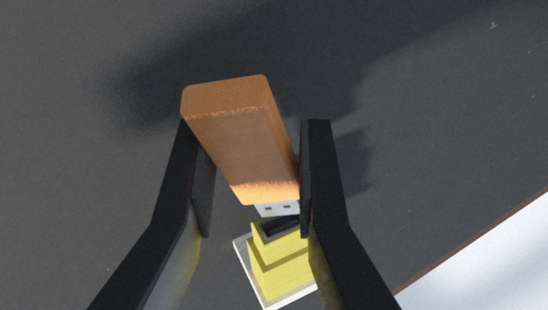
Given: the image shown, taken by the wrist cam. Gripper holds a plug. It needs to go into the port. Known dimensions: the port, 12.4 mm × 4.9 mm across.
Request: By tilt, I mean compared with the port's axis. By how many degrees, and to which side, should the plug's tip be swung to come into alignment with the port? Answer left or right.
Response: 11 degrees, left
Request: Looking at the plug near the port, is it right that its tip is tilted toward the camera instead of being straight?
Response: No
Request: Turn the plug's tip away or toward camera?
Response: toward
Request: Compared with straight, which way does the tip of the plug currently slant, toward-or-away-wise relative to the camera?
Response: Away from the camera
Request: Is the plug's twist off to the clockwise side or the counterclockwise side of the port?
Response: clockwise
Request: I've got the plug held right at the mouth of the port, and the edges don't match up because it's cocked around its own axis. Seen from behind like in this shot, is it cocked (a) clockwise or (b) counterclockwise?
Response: a
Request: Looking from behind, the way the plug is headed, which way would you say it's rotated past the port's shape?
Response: Clockwise.
